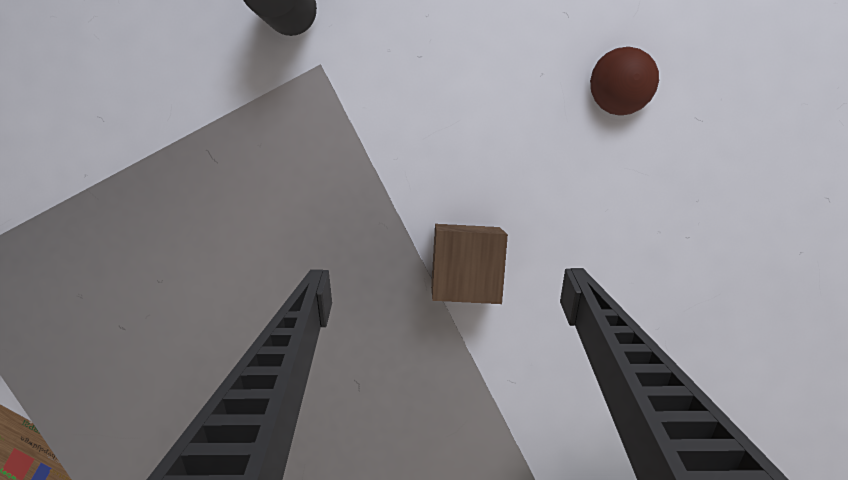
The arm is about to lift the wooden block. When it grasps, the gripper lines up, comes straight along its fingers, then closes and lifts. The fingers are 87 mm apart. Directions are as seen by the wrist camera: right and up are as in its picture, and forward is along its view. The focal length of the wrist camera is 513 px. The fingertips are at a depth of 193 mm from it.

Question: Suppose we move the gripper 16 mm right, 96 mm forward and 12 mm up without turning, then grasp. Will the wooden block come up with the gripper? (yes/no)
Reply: yes

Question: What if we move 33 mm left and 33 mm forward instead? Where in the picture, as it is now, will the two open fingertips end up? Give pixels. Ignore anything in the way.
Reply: (268, 279) and (466, 278)

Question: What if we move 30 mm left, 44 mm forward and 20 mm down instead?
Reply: (282, 320) and (470, 319)

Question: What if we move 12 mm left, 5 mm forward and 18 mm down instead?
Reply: (301, 331) and (525, 329)
